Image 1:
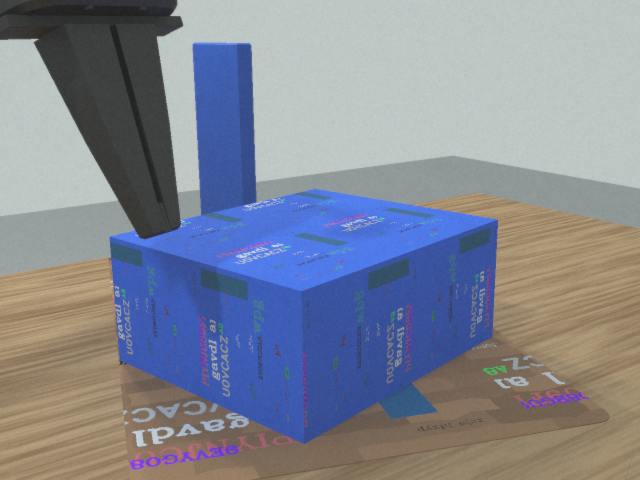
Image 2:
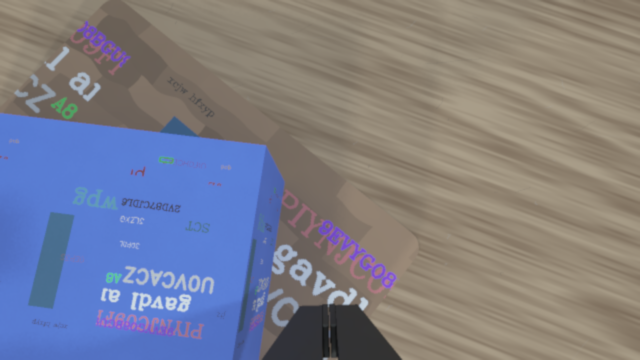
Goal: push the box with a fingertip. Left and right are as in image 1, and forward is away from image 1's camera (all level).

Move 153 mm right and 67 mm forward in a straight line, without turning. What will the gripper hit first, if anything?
Nothing
